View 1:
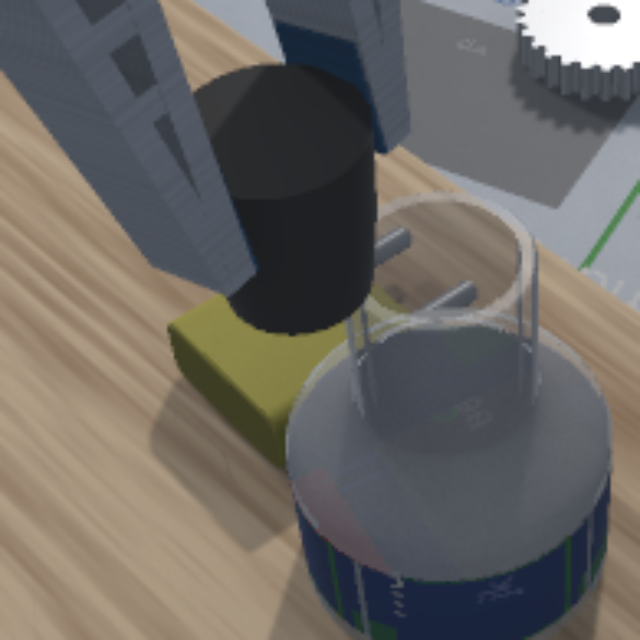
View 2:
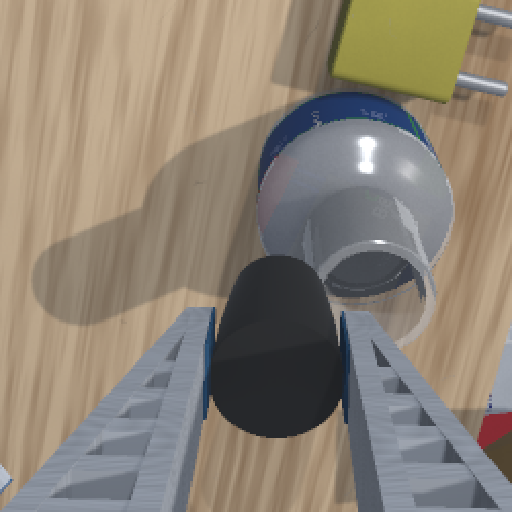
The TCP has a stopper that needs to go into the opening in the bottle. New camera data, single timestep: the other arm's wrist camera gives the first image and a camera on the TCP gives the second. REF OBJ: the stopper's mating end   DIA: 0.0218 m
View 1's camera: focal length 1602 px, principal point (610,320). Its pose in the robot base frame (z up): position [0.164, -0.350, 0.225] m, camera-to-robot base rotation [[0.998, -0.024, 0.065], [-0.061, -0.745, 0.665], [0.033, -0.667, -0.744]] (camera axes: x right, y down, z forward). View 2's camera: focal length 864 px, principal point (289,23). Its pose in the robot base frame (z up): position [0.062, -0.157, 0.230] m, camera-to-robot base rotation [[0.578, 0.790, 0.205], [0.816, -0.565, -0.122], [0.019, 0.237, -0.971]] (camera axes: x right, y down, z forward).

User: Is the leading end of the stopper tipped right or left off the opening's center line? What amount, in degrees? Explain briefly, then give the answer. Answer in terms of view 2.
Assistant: Leading end at (278,297)
20 mm back along its center line: (276,359)
If it were straight, that would be at (279,359)
The difference has a component of 2.5 px left
At about 5.69 px/mm, that's 2.5 / 5.69 = 0.4 mm
Its rear end leans asin(0.4 / 20) = 1° that way, so its leading end points right
=> right, 1 deg
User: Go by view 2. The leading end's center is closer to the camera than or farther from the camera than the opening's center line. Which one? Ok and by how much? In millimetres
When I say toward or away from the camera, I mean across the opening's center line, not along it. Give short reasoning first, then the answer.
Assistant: View 2: leading end at (278,297), opening at (373,299)
View 1: leading end at (299,279), opening at (438,257)
Let g be the gap along the axis, d the offset away from view 2's camera, and s the offset to the right in view 2
s ≈ -19.1 mm
In view 2 it looks -3.8 mm out along the axis: 0.53 g + 0.84 d + 0.08 s = -3.8
In view 1 it looks -1.7 mm out along the axis: 0.7 g - 0.38 d + 0.61 s = -1.7
Solving: g = 9.5 mm, d = -8.7 mm
=> closer, 8.7 mm
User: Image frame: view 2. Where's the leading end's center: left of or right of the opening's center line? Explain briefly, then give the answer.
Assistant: Leading end at (278,297), opening at (373,299)
Gap along the axis ≈ 9.5 mm
Pushed straight in, it lands at (278,272)
Its miss has a component of 91.1 px left
Scale that way ≈ 4.77 px/mm
Offset = 91.1 / 4.77 = 19.1 mm
=> left
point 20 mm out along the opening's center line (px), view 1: (431,148)
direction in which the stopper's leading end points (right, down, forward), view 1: [-0.02, 0.65, 0.76]
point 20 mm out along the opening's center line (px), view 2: (385,357)
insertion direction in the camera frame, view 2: [-0.02, -0.24, 0.97]
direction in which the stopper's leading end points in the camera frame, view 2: [0.00, -0.24, 0.97]
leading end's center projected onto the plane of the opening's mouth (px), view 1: (307,329)
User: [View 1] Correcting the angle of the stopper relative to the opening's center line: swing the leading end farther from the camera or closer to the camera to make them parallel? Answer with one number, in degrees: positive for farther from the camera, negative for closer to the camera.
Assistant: -1
